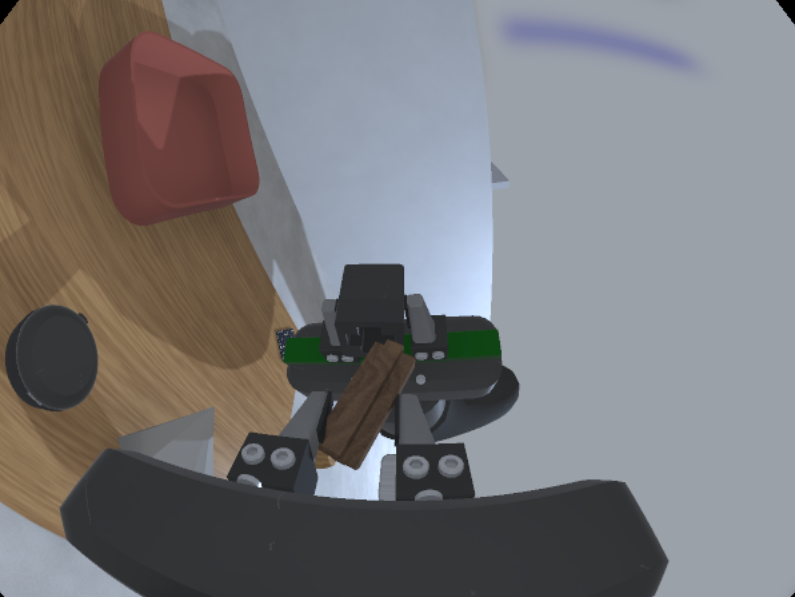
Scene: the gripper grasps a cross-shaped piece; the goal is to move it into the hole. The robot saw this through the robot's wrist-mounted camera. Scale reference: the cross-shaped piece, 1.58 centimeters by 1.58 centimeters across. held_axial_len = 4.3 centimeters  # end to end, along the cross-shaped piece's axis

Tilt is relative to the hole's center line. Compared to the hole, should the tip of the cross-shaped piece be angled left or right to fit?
Left.
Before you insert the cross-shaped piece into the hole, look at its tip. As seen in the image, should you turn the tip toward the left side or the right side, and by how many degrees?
The left side, 26 degrees
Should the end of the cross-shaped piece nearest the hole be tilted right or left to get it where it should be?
left
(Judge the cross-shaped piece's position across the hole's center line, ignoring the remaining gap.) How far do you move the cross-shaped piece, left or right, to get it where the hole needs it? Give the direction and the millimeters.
9.4 mm left
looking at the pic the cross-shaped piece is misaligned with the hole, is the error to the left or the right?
to the right
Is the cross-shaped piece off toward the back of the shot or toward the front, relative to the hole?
Toward the front
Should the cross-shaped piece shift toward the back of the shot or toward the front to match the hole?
Toward the back
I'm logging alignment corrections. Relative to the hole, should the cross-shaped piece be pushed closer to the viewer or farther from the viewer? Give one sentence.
It should be pushed farther from the viewer.
